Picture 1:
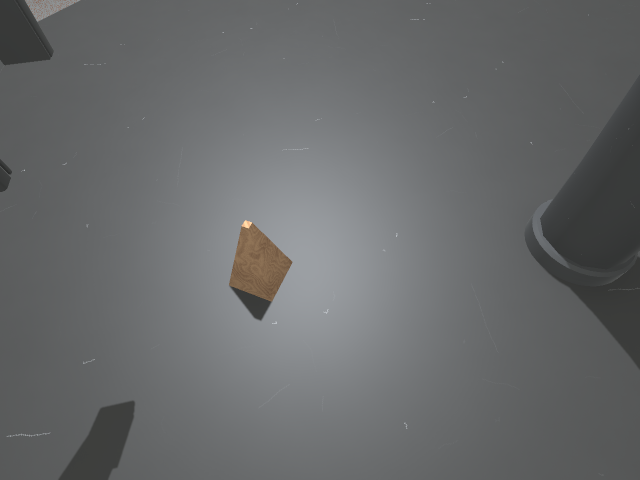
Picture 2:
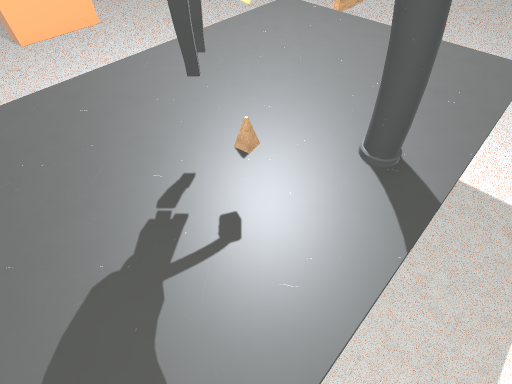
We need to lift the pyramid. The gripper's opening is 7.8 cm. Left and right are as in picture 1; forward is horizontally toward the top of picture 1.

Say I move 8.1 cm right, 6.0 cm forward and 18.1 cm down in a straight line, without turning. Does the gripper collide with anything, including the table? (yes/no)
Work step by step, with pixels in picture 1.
Path of the gripper's tip: (8, 112) to (264, 236)
Height above the table: 20.5 cm to 2.3 cm
After 19.2 cm, a finger hits the pyramid at (261, 269).
Answer: yes
